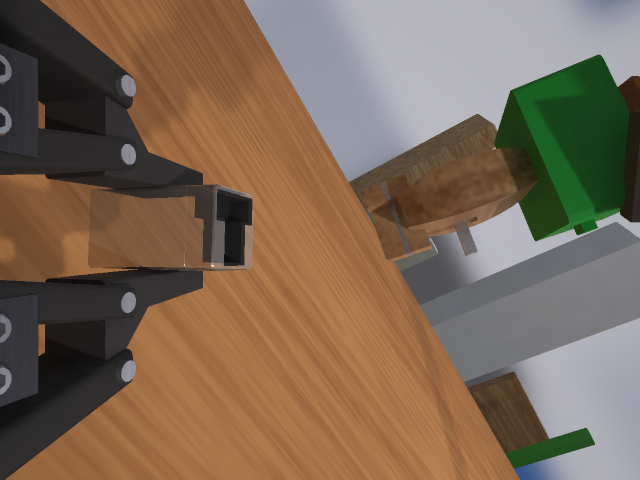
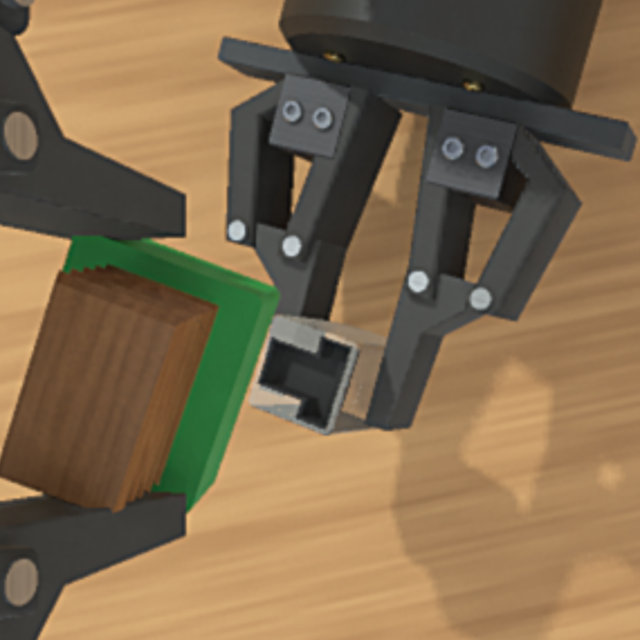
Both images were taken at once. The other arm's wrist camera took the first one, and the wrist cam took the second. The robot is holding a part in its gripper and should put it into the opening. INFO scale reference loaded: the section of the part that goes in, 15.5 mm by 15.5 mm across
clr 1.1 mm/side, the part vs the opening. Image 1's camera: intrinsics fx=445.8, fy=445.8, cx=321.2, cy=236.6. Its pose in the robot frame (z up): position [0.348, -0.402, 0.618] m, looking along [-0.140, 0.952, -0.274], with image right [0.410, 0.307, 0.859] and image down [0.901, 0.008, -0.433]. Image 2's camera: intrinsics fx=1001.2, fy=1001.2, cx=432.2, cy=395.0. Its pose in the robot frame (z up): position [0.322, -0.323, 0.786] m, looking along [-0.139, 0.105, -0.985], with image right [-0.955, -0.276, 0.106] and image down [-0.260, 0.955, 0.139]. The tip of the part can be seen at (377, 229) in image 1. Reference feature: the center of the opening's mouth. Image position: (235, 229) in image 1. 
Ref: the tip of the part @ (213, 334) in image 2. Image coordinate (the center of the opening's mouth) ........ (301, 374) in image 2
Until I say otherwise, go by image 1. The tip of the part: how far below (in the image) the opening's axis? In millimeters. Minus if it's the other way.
0

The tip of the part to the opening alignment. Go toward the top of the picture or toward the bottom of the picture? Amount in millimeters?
0 mm

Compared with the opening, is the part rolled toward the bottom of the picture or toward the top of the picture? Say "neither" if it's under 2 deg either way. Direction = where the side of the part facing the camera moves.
up

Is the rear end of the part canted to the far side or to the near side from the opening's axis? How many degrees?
far side, 5 deg

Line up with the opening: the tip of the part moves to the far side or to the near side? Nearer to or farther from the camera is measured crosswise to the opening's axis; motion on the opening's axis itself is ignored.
far side

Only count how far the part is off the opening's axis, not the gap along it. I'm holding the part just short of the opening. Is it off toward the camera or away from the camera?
It's off toward the camera.

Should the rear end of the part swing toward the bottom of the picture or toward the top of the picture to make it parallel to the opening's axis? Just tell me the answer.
down

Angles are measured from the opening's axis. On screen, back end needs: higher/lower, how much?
Lower, 20°

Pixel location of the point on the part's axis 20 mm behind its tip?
(465, 197)

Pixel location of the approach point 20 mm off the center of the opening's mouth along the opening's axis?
(305, 229)

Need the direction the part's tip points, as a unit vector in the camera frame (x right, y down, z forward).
[-0.91, 0.34, 0.22]

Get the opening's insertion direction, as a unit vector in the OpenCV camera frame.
[-0.95, 0.00, 0.31]

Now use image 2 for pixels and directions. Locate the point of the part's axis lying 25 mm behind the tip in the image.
(177, 353)

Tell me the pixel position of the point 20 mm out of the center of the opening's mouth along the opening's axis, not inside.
(257, 373)

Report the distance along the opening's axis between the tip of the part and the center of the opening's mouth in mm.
40 mm

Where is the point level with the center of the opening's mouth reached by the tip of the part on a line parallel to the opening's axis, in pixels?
(309, 342)

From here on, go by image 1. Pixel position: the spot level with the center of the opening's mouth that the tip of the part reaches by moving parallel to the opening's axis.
(221, 230)

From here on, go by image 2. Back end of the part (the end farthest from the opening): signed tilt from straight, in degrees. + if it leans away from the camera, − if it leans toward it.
-18°

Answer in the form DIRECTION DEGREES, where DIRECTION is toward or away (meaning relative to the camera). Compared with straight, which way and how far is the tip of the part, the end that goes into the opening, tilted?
away 18
